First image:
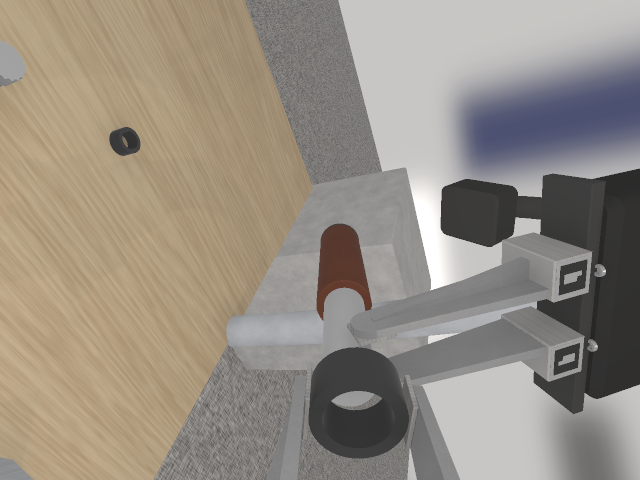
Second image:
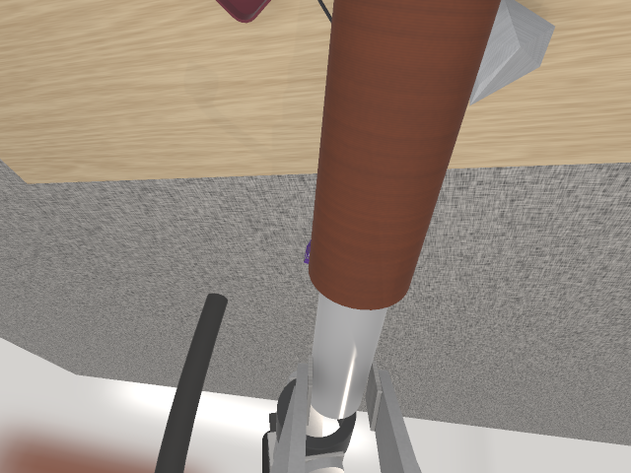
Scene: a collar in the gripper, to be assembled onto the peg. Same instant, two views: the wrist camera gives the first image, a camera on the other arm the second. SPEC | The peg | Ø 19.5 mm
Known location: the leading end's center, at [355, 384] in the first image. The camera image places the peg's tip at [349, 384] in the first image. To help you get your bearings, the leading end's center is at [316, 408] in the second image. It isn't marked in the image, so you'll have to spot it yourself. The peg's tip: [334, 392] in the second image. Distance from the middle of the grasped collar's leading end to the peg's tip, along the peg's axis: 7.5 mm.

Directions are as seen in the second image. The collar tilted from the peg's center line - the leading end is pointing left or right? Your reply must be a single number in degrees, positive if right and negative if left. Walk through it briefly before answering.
Leading end at [316, 408]
10 mm back along its center line: [314, 422]
If it were straight, that would be at [314, 422]
The difference has a component of 0.0 px left
At about 2.65 px/mm, that's 0.0 / 2.65 = 0.0 mm
Its back end leans asin(0.0 / 10) = 0° that way
So: 0
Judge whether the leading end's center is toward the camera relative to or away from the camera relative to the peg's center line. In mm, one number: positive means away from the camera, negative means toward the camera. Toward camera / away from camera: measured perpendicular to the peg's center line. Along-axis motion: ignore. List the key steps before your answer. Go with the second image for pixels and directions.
The second image: leading end at [316, 408], peg at [334, 392]
The first image: leading end at [355, 384], peg at [349, 384]
Let g be the gap along the axis, d the offset away from the second image's camera, and s the offset to the right in the second image
s ≈ -5.2 mm
In the second image it looks 6.7 mm out along the axis: 0.53 g - 0.85 d - 0.03 s = 6.7
In the first image it looks 0.2 mm out along the axis: 0.63 g + 0.16 d + 0.76 s = 0.2
Solving: g = 7.4 mm, d = -3.1 mm
So: -3.1
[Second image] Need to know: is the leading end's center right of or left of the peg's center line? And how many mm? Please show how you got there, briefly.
Leading end at [316, 408], peg at [334, 392]
Gap along the axis ≈ 7.5 mm
Pushed straight on, it lands at [318, 397]
Its miss has a component of 14.8 px left
Scale that way ≈ 2.84 px/mm
Offset = 14.8 / 2.84 = 5.2 mm
So: Left, 5.2 mm
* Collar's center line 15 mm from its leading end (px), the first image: [358, 418]
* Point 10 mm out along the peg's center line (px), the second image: [331, 407]
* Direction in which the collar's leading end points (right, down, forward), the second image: [0.07, -0.79, -0.61]
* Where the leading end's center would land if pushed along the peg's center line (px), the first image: [353, 370]
